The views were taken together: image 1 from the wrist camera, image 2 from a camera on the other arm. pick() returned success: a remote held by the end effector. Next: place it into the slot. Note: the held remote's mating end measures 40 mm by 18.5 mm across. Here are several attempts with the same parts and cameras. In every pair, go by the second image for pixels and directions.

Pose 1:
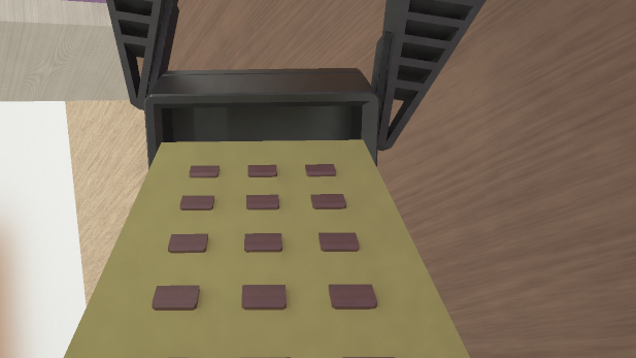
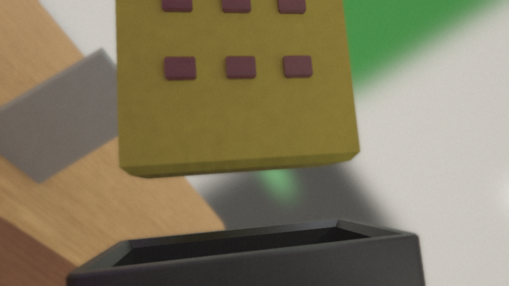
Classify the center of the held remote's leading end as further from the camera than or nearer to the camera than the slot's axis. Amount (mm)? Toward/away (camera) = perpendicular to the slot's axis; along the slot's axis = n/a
0.0 mm

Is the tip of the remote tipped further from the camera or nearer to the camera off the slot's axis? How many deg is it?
0.0°

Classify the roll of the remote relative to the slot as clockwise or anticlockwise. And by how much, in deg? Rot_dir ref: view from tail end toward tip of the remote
0.0°

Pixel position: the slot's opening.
(246, 237)

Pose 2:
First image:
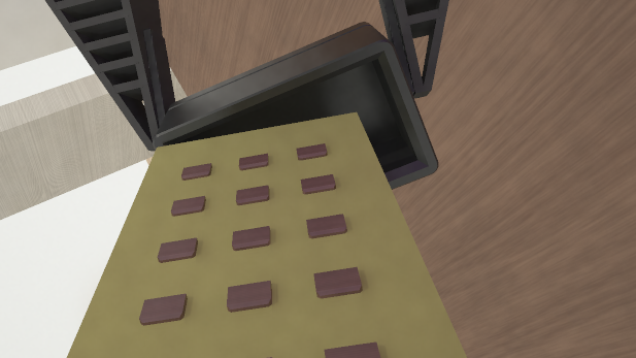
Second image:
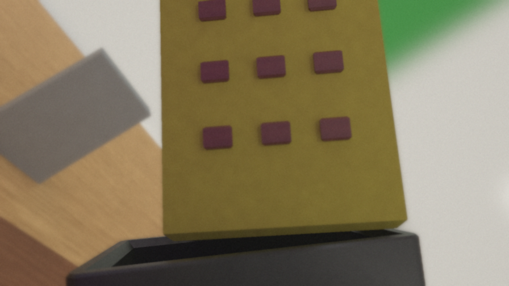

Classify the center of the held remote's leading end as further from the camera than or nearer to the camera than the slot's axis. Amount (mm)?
Further, 1.2 mm

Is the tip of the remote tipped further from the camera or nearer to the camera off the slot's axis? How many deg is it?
Nearer, 2.2°

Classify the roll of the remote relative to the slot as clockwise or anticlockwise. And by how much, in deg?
Clockwise, 12.8°

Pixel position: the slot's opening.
(246, 237)

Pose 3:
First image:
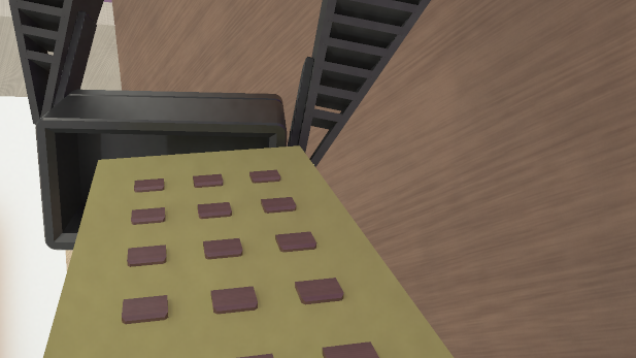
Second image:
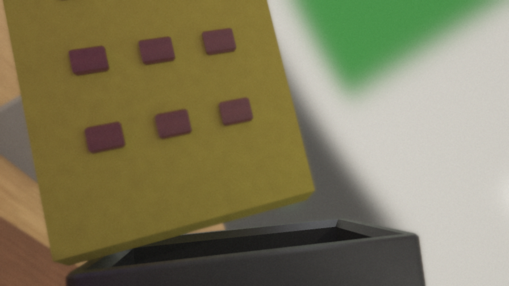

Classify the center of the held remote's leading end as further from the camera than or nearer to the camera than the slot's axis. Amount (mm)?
Nearer, 1.4 mm

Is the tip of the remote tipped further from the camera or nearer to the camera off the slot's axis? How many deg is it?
Further, 2.4°

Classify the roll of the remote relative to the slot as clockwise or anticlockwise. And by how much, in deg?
Anticlockwise, 2.1°

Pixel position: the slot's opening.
(246, 237)

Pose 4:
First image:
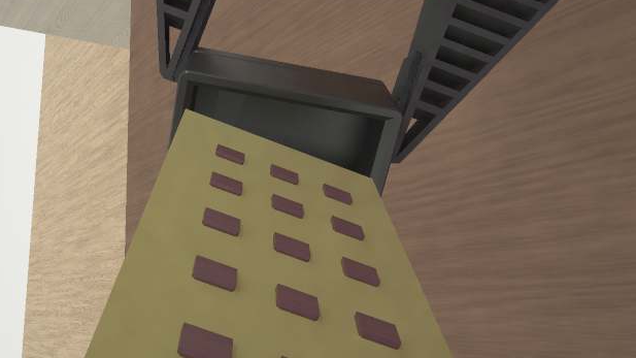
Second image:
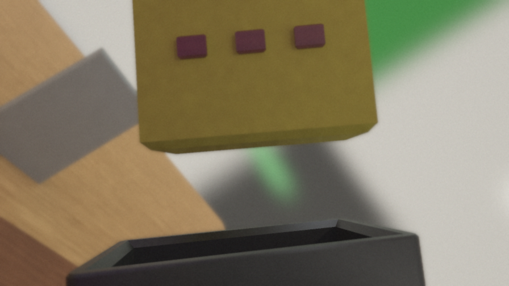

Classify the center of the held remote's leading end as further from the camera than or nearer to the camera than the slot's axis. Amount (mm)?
Further, 0.4 mm

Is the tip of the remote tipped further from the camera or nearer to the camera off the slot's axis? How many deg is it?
Further, 2.8°

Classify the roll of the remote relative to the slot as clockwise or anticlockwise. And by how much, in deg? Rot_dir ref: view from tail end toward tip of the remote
Clockwise, 11.1°

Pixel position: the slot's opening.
(246, 237)
